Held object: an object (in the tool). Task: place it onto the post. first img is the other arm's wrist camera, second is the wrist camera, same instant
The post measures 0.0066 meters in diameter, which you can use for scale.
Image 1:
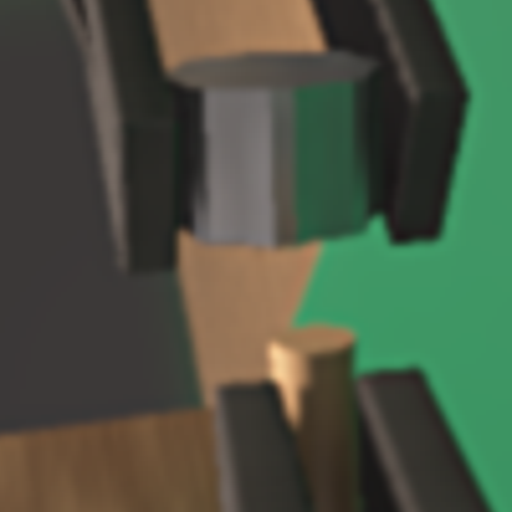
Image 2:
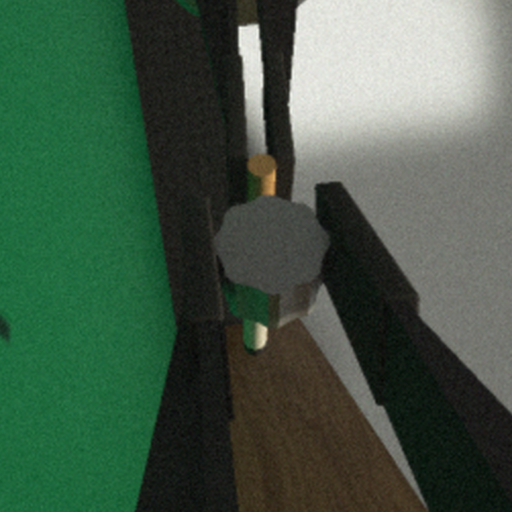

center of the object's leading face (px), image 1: [274, 219]
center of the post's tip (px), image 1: [313, 338]
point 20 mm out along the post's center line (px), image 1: [300, 85]
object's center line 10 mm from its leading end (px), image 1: [272, 118]
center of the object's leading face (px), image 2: [270, 280]
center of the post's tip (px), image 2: [261, 164]
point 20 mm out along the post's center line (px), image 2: [264, 106]
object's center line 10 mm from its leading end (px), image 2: [270, 254]
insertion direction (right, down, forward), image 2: [0.07, 0.55, 0.83]
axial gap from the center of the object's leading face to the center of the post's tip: 2.3 mm
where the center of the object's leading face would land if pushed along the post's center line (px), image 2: [269, 285]
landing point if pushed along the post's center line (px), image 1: [276, 242]
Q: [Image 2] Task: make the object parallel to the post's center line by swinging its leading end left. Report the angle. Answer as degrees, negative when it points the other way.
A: 1.7
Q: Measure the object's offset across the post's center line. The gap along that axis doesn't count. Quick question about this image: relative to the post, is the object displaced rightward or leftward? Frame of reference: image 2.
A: It's displaced rightward.
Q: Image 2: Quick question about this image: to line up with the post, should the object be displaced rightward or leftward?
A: It should be displaced leftward.
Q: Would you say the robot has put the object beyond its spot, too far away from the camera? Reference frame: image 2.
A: No
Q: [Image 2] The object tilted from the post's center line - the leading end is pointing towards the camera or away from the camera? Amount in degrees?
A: towards, 1.8°
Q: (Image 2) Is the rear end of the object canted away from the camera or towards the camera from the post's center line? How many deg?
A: away, 1.8°
